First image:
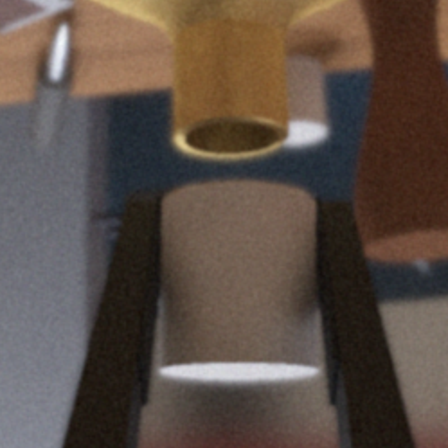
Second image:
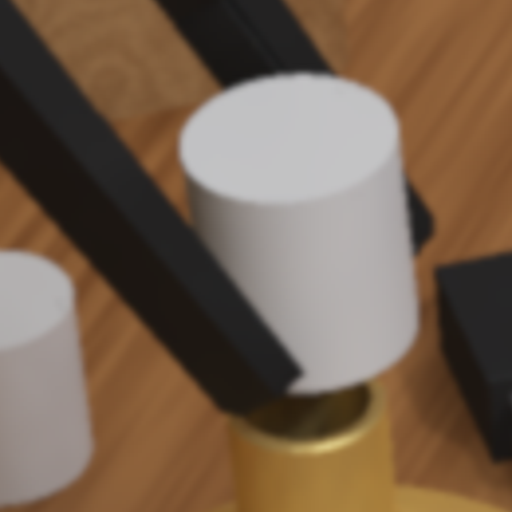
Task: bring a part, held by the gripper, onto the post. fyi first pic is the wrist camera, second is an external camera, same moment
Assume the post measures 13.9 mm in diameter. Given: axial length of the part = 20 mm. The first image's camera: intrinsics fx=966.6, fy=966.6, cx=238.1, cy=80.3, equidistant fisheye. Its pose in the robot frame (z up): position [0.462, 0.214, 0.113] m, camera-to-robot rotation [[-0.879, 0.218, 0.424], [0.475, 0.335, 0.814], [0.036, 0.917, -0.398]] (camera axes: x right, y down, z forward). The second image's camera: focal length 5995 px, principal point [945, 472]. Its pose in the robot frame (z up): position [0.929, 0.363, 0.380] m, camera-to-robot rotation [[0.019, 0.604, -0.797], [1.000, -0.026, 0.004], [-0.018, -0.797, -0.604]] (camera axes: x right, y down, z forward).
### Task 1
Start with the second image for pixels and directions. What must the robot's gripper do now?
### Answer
Move the part 1.2 mm to the left. Then push it straight on.
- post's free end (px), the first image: [231, 139]
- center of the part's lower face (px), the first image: [238, 203]
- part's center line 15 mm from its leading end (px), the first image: [238, 328]
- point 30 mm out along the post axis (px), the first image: [240, 391]
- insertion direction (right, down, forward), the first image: [-0.04, -0.92, 0.40]
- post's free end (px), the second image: [305, 401]
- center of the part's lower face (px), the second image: [312, 329]
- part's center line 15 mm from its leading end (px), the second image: [295, 187]
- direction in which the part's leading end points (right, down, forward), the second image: [0.03, 0.78, 0.63]
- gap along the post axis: 7.6 mm
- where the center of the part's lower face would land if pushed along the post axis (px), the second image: [320, 401]
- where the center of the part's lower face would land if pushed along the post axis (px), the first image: [236, 142]
